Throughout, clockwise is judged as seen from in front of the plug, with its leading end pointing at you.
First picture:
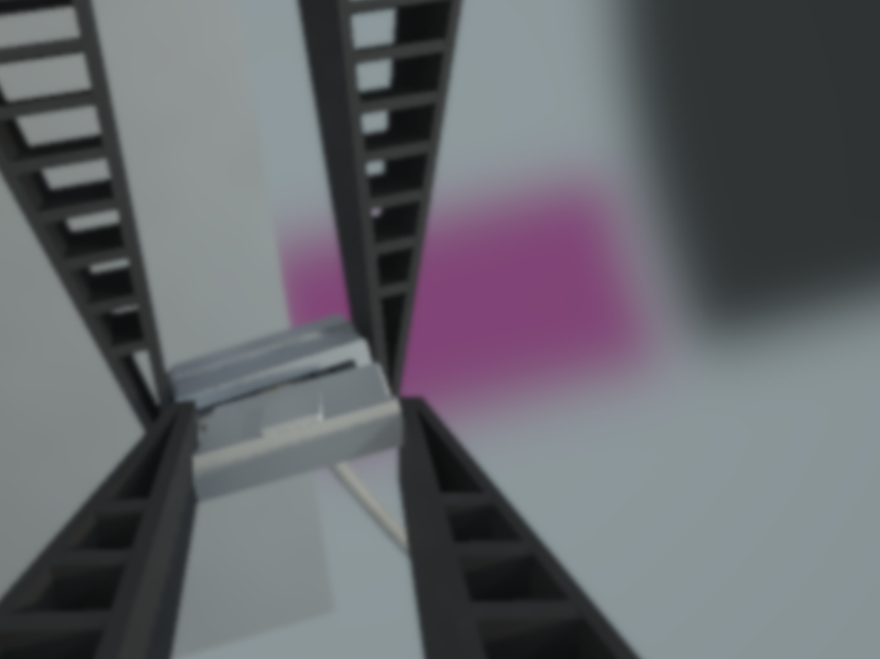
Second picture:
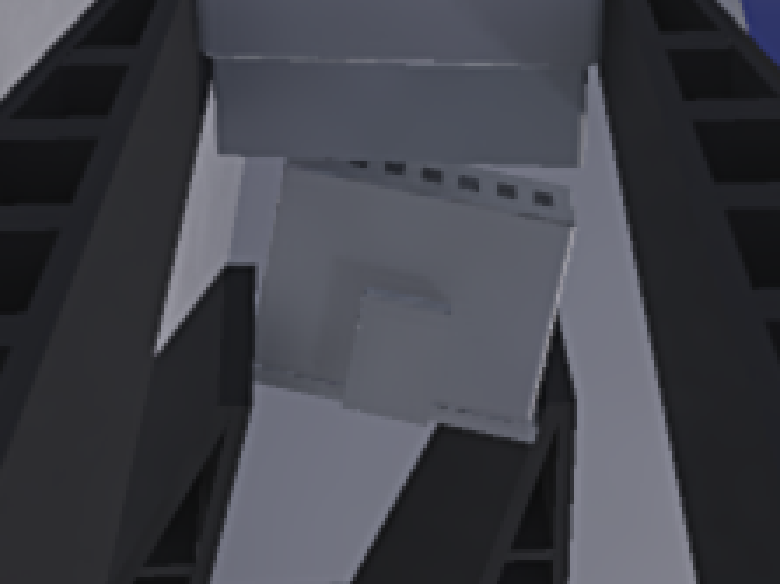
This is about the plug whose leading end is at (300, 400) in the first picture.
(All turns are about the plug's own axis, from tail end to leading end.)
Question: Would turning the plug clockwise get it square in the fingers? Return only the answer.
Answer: No
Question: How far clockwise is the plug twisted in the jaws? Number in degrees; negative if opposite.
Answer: +15
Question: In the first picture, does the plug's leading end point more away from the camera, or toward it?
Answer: Away
